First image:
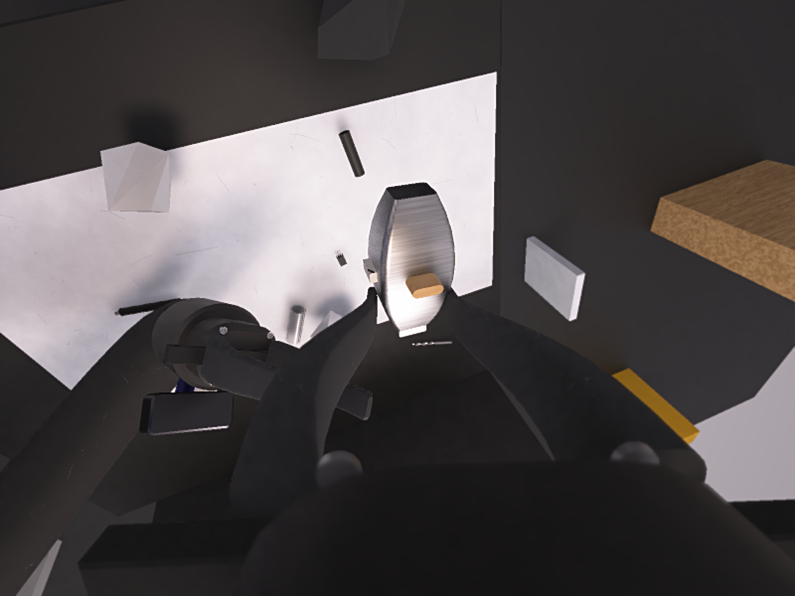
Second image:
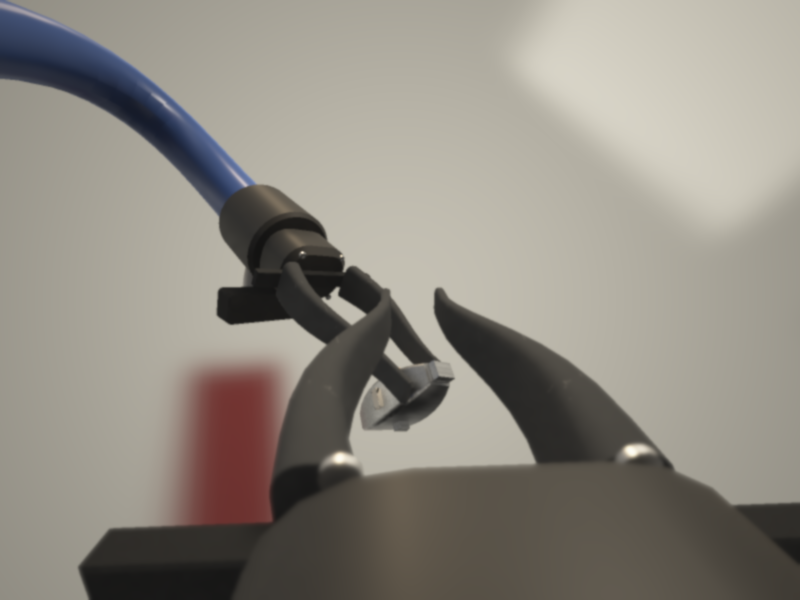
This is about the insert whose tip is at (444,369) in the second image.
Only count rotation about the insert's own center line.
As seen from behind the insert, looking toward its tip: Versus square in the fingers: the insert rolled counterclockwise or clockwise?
Counterclockwise
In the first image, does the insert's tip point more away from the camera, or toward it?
Away
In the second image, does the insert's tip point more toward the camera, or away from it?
Toward
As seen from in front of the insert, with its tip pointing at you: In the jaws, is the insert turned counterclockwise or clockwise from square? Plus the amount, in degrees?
16° clockwise
